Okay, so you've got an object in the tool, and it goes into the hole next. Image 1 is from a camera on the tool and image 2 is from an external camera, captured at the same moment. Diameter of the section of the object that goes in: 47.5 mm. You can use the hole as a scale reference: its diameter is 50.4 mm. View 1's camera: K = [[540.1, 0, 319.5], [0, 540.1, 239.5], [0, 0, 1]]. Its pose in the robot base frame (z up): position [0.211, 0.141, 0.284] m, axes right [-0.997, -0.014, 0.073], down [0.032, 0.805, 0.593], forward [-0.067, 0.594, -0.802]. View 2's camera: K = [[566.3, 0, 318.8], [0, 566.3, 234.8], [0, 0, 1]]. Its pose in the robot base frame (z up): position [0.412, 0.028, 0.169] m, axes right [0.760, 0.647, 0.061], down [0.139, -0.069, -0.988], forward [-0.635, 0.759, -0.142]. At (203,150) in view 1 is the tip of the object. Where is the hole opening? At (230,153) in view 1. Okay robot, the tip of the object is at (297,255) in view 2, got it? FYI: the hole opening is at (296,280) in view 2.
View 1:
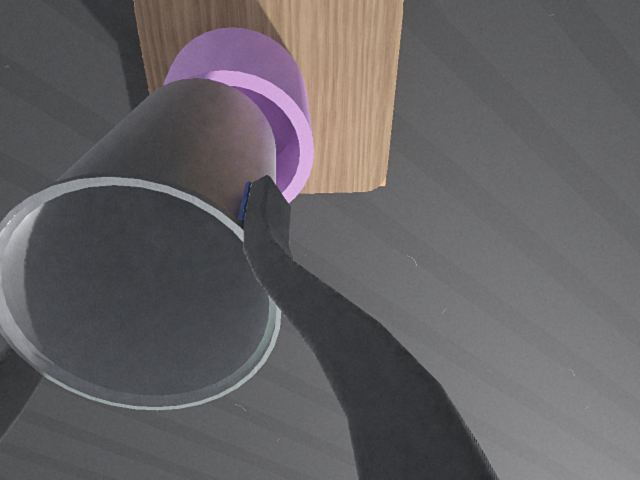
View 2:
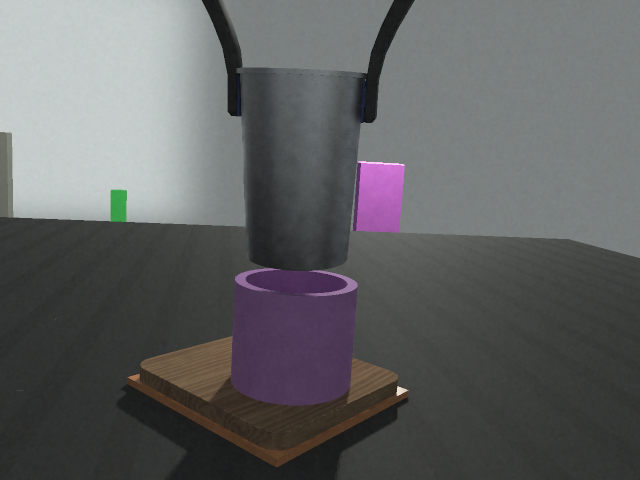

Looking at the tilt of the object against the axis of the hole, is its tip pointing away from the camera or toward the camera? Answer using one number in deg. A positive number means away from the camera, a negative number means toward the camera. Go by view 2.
+6
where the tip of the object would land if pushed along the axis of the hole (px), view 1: (208,131)
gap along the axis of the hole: 15 mm
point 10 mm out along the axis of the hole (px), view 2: (297,260)
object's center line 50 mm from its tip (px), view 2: (300,148)
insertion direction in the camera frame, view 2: [-0.06, 0.99, 0.14]
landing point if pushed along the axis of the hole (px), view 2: (295,285)
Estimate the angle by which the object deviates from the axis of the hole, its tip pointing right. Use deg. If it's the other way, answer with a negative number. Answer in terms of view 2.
+1
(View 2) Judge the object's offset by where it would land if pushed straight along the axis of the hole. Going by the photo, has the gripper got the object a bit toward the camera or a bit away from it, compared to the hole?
A bit toward the camera, 11 mm.
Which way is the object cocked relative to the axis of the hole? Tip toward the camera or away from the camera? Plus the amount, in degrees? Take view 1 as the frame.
away, 4°
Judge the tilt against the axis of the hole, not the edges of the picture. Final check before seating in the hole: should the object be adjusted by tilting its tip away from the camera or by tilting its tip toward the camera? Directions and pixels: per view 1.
It should be adjusted by tilting its tip 4° toward the camera.
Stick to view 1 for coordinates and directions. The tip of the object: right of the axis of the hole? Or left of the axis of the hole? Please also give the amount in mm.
left, 9 mm
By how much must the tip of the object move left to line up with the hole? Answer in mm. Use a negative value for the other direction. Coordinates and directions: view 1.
-9
